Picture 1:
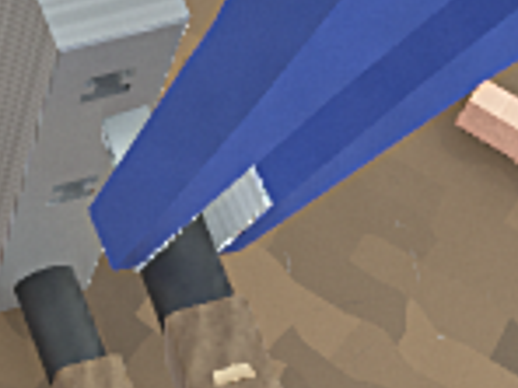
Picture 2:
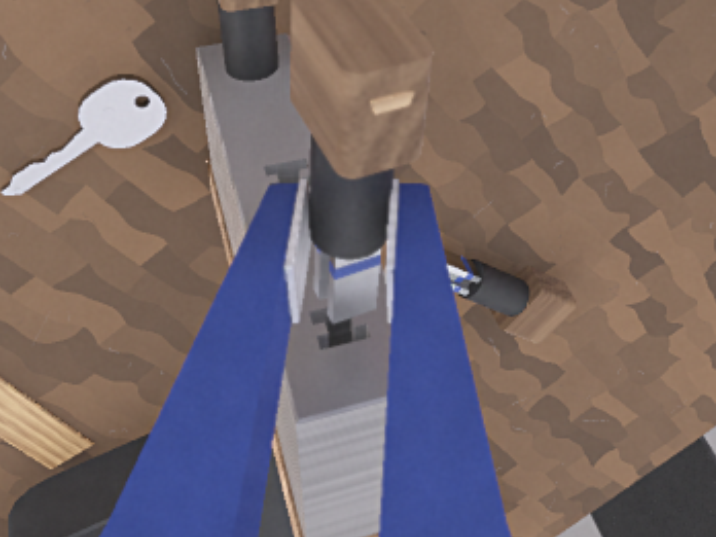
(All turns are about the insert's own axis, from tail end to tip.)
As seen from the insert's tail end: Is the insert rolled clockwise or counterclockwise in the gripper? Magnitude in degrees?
counterclockwise, 28.3°
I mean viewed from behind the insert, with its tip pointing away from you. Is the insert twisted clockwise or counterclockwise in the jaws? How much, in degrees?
counterclockwise, 28.3°
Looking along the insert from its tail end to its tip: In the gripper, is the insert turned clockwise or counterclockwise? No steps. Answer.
counterclockwise
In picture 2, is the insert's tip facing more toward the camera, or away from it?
away
